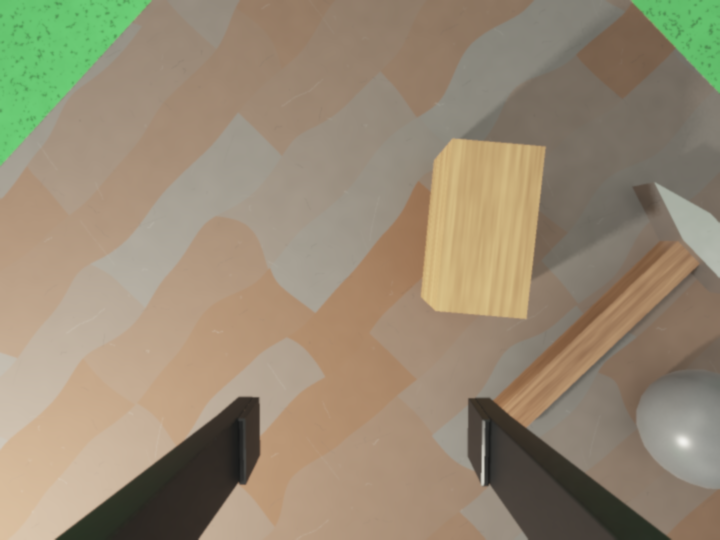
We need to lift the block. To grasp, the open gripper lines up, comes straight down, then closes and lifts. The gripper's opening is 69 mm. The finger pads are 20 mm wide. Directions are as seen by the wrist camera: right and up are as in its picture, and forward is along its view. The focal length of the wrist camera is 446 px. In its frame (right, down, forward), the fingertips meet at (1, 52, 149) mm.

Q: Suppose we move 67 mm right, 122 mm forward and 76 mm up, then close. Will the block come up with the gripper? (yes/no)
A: yes

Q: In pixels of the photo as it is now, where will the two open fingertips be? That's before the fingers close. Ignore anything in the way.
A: (414, 230) and (528, 230)

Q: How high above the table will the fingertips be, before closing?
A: 25 mm
